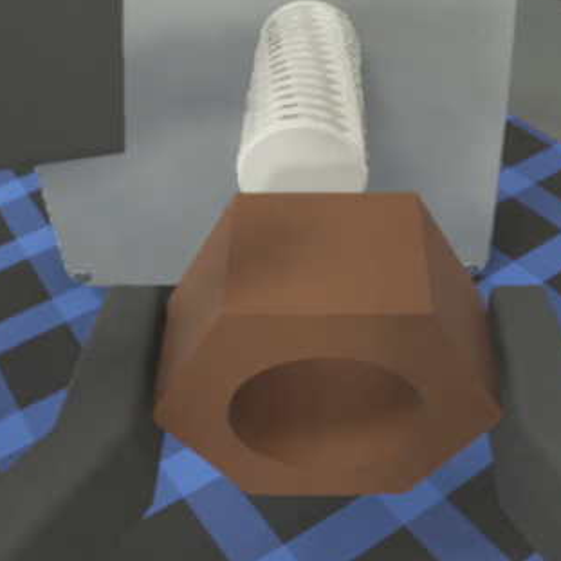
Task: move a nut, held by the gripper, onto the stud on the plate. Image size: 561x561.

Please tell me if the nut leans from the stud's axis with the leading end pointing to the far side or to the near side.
Near side
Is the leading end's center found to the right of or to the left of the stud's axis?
Right
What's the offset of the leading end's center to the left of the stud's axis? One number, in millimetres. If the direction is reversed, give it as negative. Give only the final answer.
-4
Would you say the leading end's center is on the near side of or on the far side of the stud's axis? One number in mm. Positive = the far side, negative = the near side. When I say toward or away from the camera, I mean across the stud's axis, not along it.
-4
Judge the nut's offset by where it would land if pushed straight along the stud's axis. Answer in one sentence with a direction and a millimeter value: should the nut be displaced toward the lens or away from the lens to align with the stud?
It should be displaced 4 mm away from the lens.
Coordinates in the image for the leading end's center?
[326, 298]
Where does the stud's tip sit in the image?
[302, 179]
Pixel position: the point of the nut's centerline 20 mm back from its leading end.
[326, 416]
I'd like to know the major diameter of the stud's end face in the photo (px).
122 px
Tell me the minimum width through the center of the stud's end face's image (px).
100 px
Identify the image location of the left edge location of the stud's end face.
[241, 178]
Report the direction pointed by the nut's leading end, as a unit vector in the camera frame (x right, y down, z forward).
[0.00, -0.68, 0.73]
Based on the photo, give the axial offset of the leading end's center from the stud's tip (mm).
35 mm
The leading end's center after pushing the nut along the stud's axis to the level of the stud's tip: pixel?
[326, 160]
